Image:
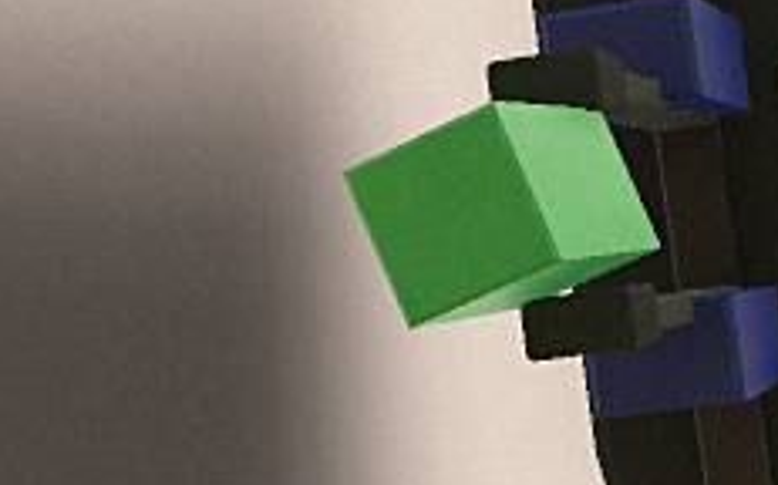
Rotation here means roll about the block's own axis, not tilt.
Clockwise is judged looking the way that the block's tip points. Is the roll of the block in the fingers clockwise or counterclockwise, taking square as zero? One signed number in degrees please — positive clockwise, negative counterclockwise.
16
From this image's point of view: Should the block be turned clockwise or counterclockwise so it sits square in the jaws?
Clockwise
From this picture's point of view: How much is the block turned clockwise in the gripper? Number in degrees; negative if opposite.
-16
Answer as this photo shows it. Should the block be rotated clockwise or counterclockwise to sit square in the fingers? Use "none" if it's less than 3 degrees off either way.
Clockwise
